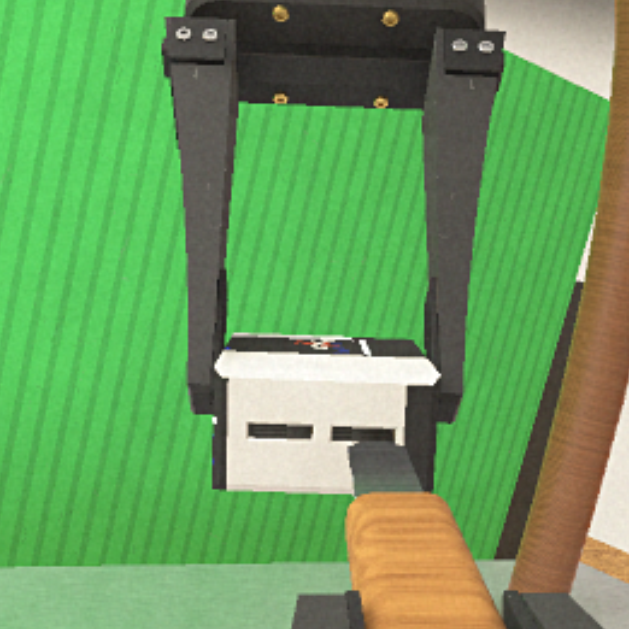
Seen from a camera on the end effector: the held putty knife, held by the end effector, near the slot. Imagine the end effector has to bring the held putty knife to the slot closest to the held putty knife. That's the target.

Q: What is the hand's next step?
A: Twist the held putty knife 2.3° clockwise, as seen from its rear end. Move the held putty knife 2 mm left. Then push it straight in.
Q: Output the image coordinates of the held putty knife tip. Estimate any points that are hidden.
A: (374, 442)
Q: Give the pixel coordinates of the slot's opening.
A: (364, 435)
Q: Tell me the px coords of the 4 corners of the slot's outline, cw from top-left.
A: (332, 426), (396, 429), (396, 443), (331, 441)
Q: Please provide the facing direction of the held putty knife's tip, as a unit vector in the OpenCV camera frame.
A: [-0.01, -0.23, 0.97]
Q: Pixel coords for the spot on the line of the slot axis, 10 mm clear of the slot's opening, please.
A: (366, 443)
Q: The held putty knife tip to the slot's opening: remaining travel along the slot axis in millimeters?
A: Hard to tell from nearly end-on: about 3 to 33 mm. A side view would settle it.
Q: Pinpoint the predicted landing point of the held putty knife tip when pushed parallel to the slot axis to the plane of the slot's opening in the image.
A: (372, 435)
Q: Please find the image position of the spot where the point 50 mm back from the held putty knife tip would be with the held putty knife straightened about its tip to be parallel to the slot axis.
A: (388, 491)
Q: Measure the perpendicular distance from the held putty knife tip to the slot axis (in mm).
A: 2 mm
